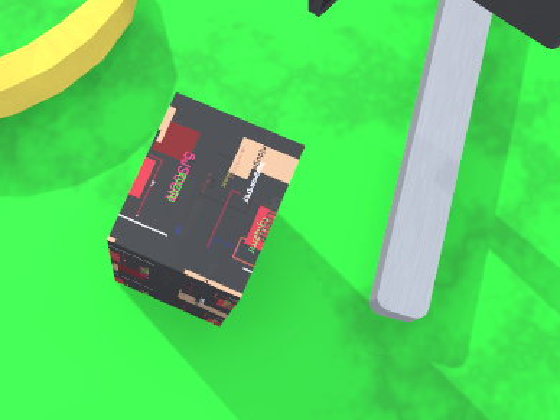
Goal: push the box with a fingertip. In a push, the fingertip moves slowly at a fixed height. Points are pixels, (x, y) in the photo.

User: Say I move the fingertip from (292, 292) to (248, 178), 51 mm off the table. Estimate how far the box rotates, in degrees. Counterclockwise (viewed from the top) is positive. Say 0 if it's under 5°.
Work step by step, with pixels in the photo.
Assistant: In the photo, it goes mostly up.
The center of mass is at (199, 220). Projected to the push's height, it's at (201, 213).
The push's line passes right of the center of mass.
Pushing up, right of the center of mass, turns it counterclockwise.
Answer: 25
